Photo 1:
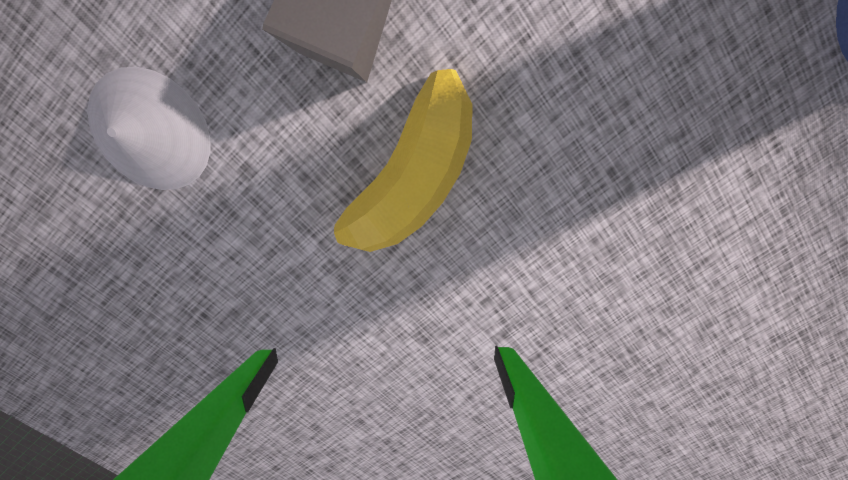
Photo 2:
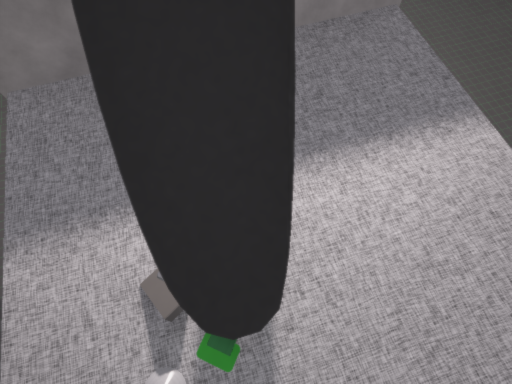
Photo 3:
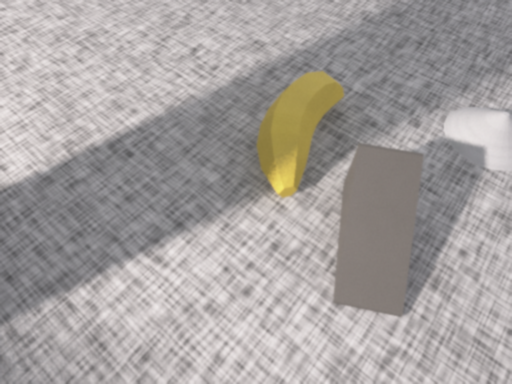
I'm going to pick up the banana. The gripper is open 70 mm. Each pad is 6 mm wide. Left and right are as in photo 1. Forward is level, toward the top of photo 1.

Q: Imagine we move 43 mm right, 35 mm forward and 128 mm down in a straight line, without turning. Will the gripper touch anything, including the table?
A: Yes.
